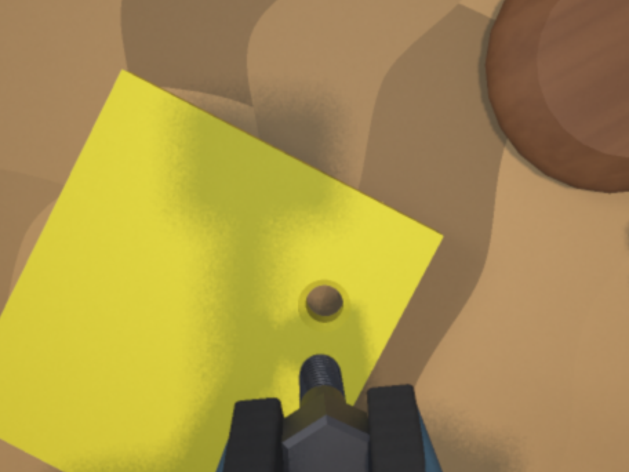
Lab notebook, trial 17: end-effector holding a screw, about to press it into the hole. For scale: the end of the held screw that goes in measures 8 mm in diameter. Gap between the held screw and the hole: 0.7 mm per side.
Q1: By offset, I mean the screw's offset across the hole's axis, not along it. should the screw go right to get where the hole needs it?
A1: no
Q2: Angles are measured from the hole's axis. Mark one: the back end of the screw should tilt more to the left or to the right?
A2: left
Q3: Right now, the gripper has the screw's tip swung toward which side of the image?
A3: Left
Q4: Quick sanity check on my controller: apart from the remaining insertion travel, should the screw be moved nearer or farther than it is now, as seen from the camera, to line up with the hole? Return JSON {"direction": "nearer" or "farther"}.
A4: {"direction": "nearer"}
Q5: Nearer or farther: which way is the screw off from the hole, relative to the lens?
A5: Farther
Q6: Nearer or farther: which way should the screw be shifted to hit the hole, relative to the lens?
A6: Nearer
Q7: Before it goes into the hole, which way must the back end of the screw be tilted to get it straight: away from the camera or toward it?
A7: The back end must be tilted 3° toward the camera.
